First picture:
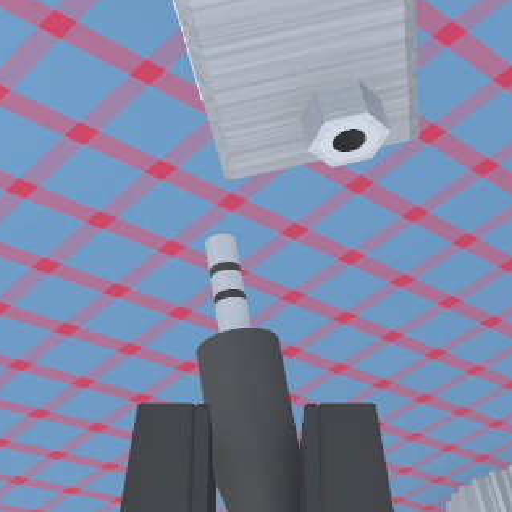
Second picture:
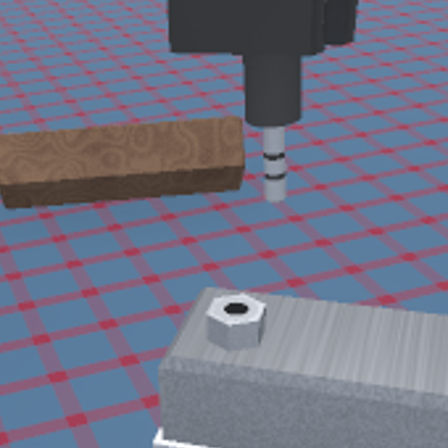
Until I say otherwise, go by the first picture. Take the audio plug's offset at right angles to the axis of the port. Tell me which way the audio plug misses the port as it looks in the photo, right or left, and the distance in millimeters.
Left, 17.5 millimeters

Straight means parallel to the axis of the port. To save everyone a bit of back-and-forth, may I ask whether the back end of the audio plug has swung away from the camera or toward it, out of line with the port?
Away

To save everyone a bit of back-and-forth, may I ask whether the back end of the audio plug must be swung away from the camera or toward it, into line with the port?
Toward

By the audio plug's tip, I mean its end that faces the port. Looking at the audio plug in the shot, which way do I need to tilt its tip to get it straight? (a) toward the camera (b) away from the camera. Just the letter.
b
